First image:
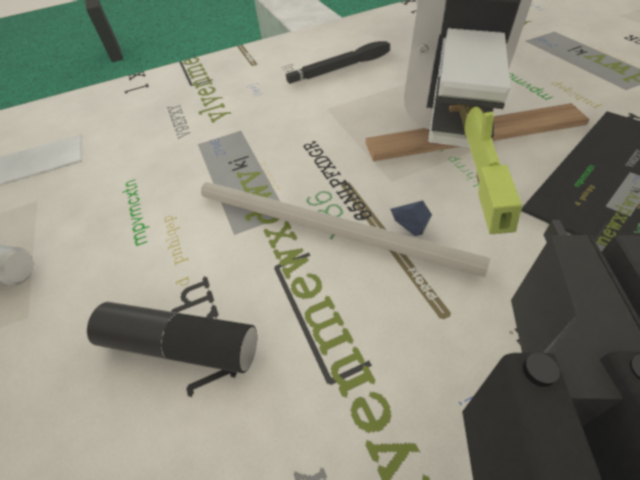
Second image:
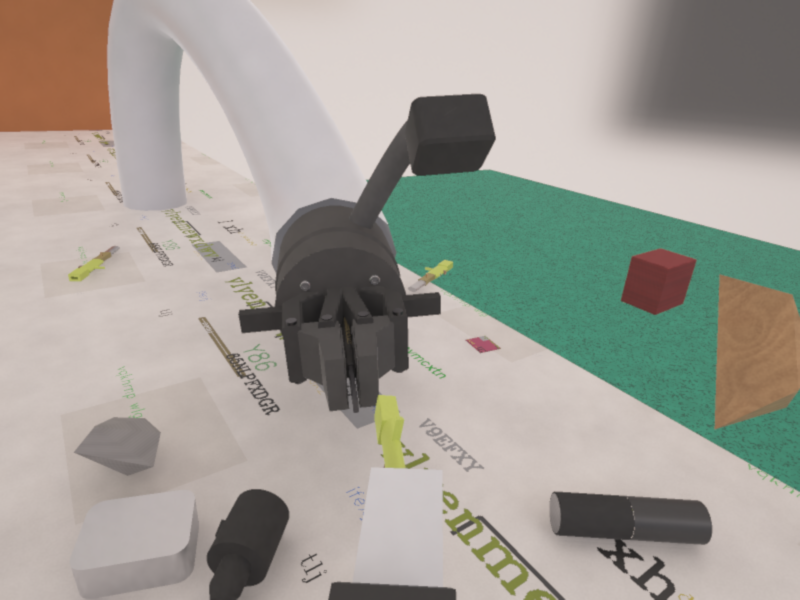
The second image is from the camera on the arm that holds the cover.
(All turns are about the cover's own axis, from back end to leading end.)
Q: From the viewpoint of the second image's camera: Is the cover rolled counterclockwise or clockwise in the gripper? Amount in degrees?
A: 11 degrees clockwise
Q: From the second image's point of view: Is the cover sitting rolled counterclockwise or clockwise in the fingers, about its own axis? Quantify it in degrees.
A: 11 degrees clockwise
